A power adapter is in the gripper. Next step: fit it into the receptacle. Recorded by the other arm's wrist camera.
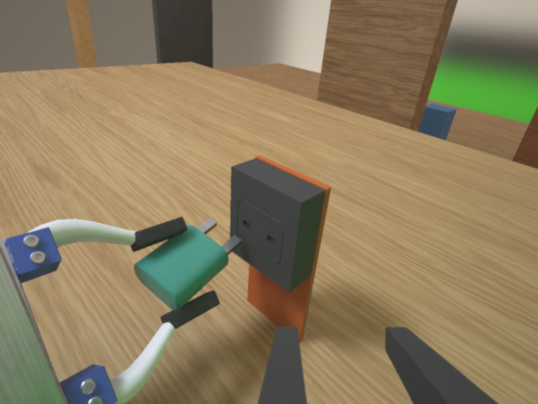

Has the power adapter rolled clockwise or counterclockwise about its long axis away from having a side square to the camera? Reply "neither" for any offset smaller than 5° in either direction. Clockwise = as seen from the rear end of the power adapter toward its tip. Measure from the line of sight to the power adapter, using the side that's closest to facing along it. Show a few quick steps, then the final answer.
Across its tip, its midline runs from x=210, y=218 to x=241, y=241
Square to the camera, that would run from x=212, y=213 to x=239, y=245
So it's rolled about 26° counterclockwise
So: Counterclockwise
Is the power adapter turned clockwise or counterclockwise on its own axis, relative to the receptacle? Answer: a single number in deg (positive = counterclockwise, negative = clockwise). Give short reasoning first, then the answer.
Across its tip, its midline runs from x=210, y=218 to x=241, y=241
Matched to the receptacle, that would run from x=210, y=222 to x=241, y=238
So it's rolled about 14° clockwise
So: -14
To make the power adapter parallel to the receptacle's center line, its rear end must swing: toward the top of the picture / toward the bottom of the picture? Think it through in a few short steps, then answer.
Tip at x=225, y=229
50 mm back along its center line: x=168, y=276
If it were straight, that would be at x=160, y=262
The difference has a component of 16.7 px toward the bottom of the picture
At about 1.71 px/mm, that's 16.7 / 1.71 = 9.8 mm
Its rear end leans asin(9.8 / 50) = 11° that way, so its tip points toward the top of the picture
So: Up
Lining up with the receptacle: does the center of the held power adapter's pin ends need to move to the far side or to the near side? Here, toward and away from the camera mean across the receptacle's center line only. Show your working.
Tip at x=225, y=229, receptacle at x=258, y=232
Gap along the axis ≈ 5.0 mm
Pushed straight in, it lands at x=231, y=227
Its miss has a component of 21.9 px to the far side
Scale that way ≈ 0.86 px/mm
Offset = 21.9 / 0.86 = 25.5 mm
So: Near side
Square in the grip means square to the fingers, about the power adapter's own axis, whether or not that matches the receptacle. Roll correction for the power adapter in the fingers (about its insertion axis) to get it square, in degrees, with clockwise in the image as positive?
31°
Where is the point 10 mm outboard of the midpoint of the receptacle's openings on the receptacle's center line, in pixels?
x=246, y=238
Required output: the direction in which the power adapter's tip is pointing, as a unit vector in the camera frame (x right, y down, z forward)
[0.59, -0.49, 0.64]
